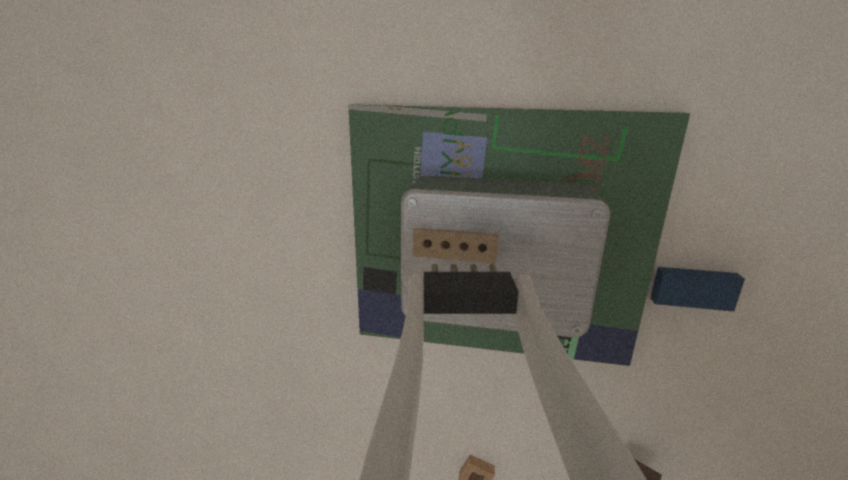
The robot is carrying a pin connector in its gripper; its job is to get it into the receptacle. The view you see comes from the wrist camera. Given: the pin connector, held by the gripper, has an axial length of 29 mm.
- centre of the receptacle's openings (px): (454, 246)
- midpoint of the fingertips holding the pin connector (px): (468, 289)
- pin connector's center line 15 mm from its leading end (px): (466, 284)
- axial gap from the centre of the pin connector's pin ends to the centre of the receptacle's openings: 9 mm
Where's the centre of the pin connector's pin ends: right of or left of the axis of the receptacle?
right
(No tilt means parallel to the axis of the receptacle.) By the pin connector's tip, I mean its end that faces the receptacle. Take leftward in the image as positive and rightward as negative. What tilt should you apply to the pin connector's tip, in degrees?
-10.1°
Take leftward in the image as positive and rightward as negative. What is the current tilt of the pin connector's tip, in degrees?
10.1°
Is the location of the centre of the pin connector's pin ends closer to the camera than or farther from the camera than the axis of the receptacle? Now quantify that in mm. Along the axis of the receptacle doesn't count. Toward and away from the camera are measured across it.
4 mm farther
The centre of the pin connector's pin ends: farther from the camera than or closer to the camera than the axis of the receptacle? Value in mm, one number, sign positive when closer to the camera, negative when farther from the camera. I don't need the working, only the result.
-4
